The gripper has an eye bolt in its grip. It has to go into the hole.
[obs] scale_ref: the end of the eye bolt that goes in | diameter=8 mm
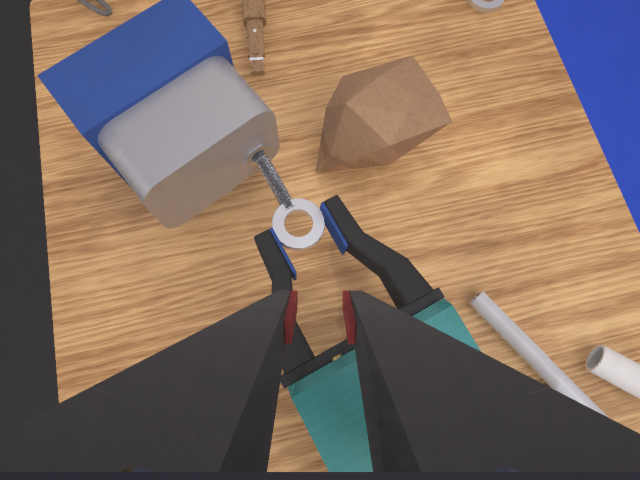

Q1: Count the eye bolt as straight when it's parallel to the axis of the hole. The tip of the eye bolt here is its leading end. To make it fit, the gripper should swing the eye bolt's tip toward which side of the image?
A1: Left
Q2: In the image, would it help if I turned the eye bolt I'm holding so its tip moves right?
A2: No
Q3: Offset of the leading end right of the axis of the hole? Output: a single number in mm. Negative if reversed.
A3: 0.7
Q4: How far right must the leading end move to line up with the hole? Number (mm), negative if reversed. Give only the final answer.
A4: -0.7
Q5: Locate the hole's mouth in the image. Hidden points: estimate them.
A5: (258, 156)
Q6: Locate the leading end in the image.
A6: (262, 159)
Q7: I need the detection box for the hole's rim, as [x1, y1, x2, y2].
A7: [251, 149, 264, 162]
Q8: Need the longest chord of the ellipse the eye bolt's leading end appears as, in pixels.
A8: 14 px
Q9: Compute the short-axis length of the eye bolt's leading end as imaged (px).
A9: 6 px
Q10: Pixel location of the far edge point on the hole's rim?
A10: (260, 158)
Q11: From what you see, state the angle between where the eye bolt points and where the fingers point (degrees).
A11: 0.0 degrees
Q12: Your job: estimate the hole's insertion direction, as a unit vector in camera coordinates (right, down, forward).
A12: [-0.63, -0.74, 0.22]
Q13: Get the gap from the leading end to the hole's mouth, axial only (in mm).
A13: 1.7 mm
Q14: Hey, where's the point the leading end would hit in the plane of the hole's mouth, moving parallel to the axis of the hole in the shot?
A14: (260, 157)
